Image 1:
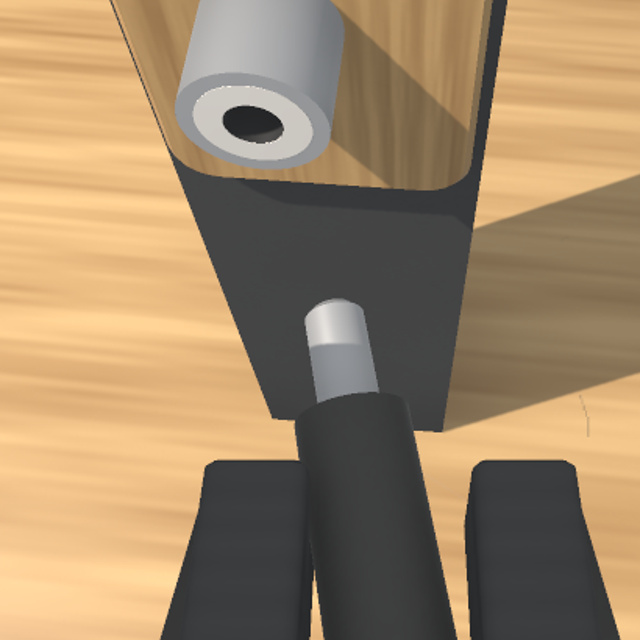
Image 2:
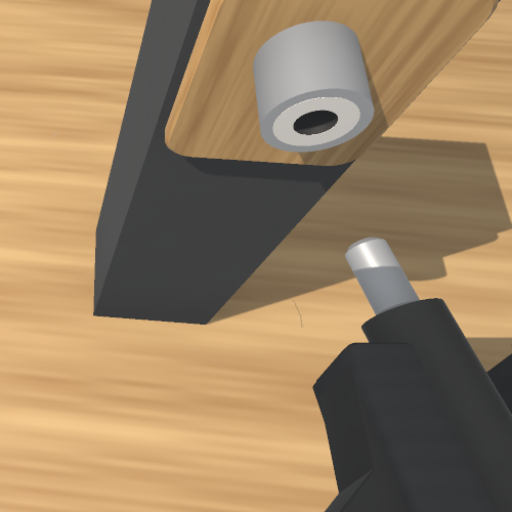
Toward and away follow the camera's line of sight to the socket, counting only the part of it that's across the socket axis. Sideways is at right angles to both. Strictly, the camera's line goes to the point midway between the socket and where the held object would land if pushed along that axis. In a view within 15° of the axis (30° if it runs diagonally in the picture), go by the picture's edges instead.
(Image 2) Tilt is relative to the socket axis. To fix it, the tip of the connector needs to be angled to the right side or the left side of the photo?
It needs to be angled to the right side.

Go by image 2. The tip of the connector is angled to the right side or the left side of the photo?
It is angled to the left side.

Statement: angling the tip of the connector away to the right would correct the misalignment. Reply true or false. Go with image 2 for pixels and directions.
true

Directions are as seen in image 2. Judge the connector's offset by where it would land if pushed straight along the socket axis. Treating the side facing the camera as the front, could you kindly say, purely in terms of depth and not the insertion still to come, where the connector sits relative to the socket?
Behind it

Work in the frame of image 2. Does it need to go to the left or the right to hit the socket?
left

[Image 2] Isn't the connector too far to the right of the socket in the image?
Yes
